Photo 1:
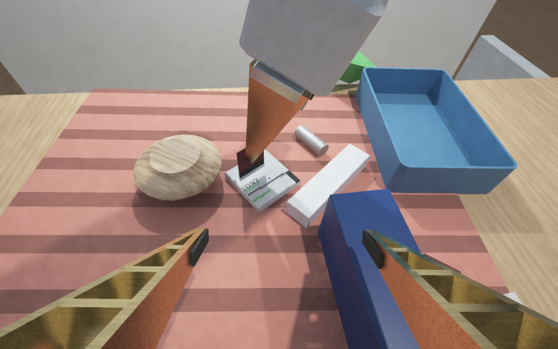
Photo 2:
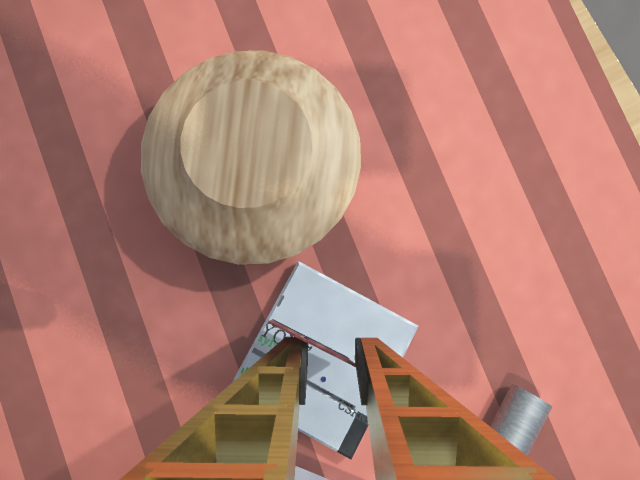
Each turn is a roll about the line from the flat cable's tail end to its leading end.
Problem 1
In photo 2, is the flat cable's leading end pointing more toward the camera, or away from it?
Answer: Away

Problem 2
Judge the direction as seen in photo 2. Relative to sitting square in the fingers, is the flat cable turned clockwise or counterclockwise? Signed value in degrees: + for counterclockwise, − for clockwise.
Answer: -26

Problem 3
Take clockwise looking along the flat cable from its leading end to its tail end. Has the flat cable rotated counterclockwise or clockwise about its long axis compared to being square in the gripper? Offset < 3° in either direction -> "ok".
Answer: Counterclockwise

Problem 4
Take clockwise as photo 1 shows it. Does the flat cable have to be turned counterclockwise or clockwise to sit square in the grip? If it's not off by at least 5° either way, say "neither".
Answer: Counterclockwise
